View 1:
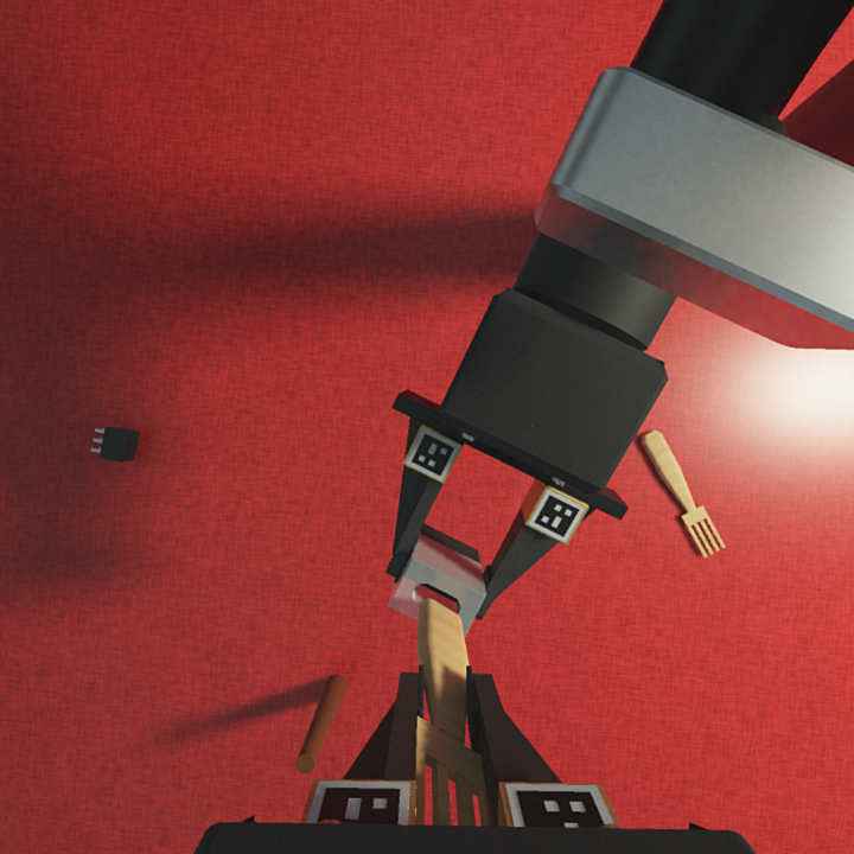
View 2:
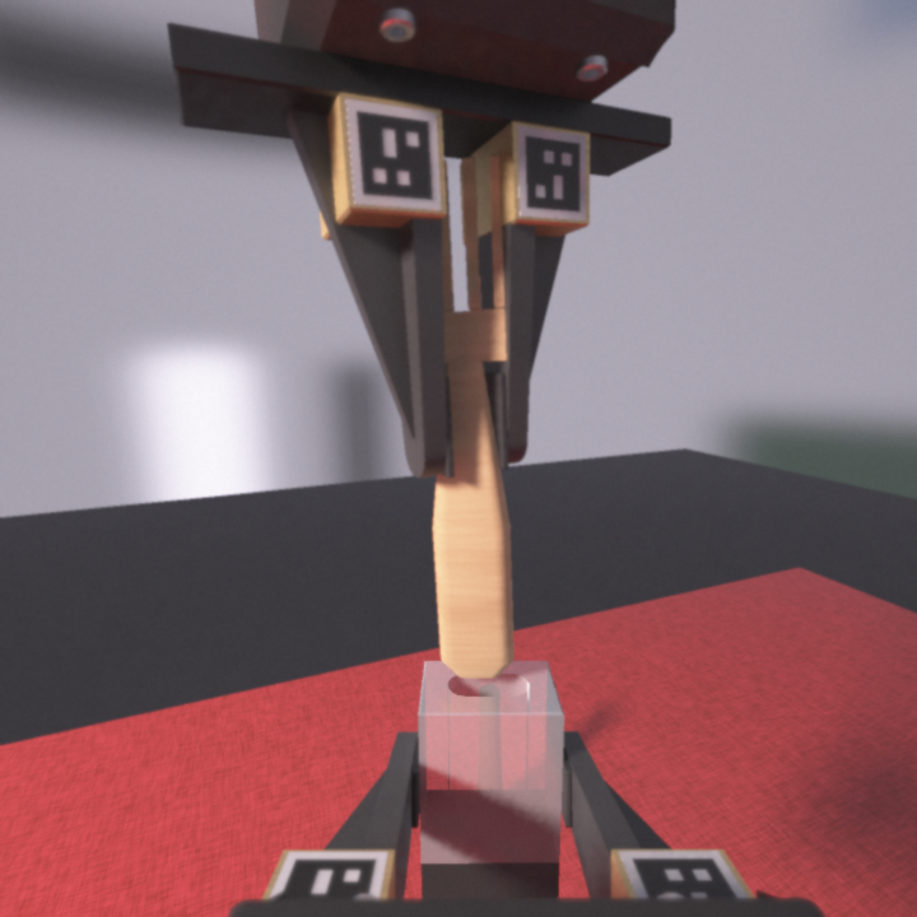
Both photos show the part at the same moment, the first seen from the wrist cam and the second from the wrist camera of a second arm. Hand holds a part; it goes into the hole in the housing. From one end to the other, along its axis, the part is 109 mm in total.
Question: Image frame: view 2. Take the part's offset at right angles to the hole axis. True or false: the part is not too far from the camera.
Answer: False
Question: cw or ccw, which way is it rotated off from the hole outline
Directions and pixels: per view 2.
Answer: cw
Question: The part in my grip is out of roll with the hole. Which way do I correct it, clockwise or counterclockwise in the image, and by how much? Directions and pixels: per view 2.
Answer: Counterclockwise, by 6°.
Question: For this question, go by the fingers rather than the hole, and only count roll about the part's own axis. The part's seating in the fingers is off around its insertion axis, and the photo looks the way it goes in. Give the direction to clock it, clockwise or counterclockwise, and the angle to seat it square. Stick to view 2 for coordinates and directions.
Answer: counterclockwise, 31°
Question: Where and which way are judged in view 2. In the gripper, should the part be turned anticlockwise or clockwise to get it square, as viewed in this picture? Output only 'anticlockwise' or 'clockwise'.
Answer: anticlockwise
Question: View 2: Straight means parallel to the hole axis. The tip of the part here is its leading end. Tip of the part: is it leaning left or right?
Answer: Right.
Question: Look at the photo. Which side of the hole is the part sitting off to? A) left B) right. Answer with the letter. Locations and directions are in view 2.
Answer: A
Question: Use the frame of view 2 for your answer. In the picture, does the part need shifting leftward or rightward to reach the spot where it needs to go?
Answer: It needs shifting rightward.
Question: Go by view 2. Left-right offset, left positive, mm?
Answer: 2 mm
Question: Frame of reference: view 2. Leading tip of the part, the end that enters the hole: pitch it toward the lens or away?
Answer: Toward the lens
